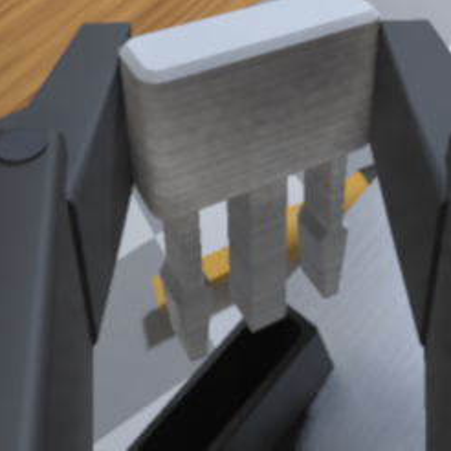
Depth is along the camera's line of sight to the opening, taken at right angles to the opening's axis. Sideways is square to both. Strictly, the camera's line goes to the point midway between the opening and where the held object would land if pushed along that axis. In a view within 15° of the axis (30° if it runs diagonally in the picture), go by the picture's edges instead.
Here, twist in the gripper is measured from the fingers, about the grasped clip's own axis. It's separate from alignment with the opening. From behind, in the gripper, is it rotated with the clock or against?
against

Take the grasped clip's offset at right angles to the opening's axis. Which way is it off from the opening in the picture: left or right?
Right

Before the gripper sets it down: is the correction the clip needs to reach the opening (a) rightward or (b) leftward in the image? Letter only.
b

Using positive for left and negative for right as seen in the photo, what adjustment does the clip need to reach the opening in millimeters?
+10.7 mm

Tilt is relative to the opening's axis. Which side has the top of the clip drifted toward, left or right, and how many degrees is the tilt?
Right, 18°

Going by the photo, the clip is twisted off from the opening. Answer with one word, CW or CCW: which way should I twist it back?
CCW

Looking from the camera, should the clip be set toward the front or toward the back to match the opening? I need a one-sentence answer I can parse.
It should be set toward the front.
